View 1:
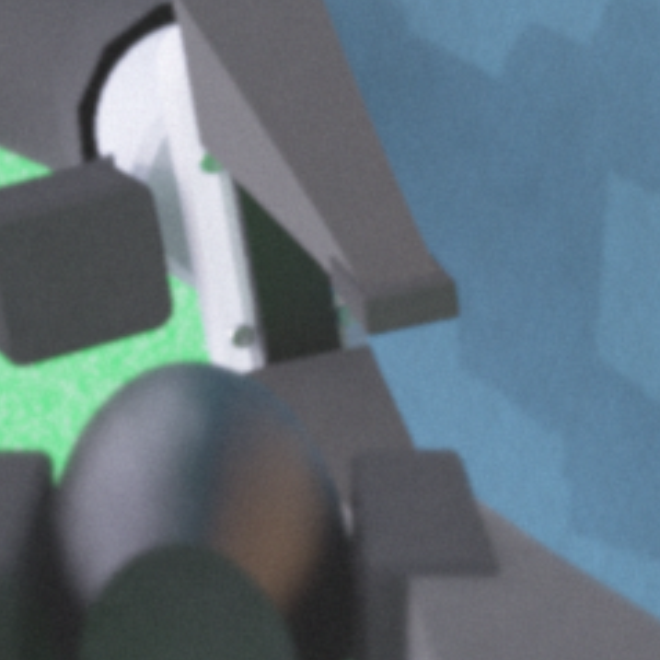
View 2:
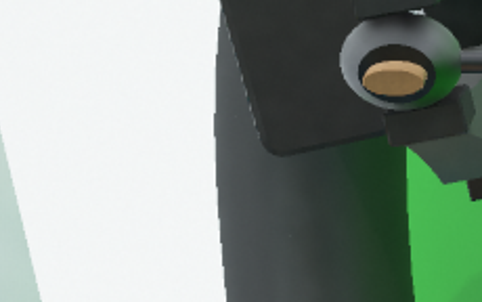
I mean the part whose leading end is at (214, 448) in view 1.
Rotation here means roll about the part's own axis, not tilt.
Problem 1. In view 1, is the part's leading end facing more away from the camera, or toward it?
Away
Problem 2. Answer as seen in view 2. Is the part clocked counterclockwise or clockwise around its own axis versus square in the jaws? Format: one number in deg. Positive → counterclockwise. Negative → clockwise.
-11
